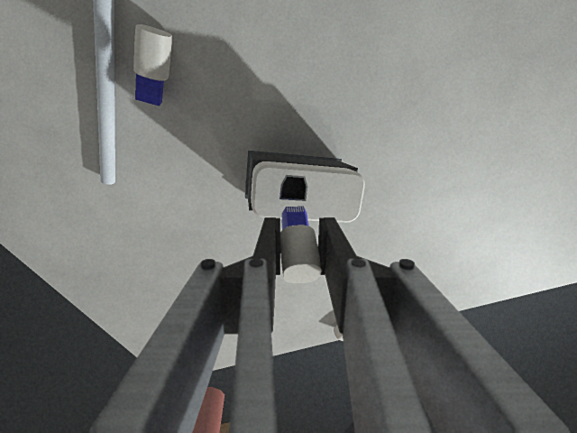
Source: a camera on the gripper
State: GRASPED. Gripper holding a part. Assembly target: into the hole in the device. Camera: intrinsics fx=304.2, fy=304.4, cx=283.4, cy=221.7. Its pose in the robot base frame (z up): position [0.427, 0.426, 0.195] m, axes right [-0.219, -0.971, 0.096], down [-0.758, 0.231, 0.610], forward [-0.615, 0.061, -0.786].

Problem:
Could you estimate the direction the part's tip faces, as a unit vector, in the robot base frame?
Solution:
[0.19, -0.06, -0.98]
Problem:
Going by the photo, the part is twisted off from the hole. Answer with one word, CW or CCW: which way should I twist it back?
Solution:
CW
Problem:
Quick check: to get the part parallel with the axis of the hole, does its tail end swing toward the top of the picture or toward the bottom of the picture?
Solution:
up
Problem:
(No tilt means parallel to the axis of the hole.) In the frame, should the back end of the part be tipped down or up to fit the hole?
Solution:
up
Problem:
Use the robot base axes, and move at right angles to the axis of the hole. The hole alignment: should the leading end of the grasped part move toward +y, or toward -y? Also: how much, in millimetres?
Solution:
5 mm -y
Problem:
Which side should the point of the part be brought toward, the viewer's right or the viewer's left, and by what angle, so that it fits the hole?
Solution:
The viewer's left, 2.3°
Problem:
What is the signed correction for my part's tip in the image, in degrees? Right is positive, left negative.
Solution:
-2.3°
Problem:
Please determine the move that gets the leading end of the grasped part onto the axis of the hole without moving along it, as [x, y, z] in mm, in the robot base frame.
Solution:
[9.3, -4.7, -3.7]
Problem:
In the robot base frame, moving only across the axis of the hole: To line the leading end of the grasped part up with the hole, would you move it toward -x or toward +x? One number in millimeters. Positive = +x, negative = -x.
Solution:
9
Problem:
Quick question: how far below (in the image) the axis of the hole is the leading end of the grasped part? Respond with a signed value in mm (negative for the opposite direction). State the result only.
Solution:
11
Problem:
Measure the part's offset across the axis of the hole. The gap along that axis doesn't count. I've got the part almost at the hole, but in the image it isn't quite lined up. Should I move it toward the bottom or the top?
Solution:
top
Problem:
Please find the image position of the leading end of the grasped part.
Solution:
(294, 213)
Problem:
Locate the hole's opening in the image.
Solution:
(294, 188)
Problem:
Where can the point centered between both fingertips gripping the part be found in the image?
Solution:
(299, 238)
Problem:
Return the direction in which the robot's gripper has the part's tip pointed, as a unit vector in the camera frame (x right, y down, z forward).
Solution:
[-0.08, -0.76, 0.65]
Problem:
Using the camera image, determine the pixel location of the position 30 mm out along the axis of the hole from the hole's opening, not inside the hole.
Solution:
(305, 201)
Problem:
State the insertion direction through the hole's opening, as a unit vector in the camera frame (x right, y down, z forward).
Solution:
[-0.14, -0.31, 0.94]
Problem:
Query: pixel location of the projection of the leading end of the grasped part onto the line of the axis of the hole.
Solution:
(298, 193)
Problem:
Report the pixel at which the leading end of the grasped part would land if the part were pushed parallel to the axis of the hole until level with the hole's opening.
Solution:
(290, 207)
